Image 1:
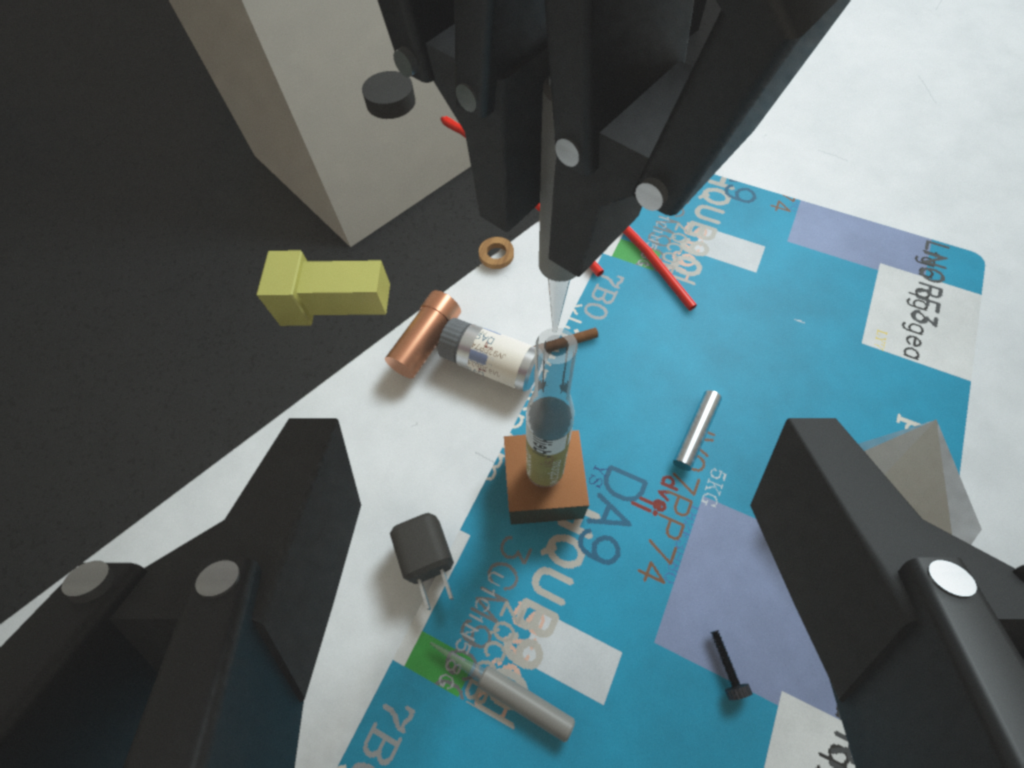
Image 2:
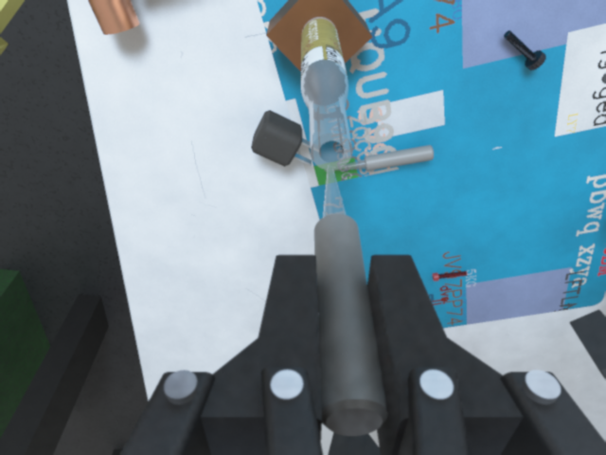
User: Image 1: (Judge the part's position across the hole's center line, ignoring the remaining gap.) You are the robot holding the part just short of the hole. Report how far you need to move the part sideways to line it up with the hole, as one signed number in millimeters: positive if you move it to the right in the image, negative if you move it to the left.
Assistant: +0.9 mm
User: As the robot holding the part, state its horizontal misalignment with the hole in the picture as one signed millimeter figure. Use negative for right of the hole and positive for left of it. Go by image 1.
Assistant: +0.9 mm
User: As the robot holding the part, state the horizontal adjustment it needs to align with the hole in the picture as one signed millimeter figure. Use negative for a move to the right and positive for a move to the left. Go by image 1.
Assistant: -0.9 mm
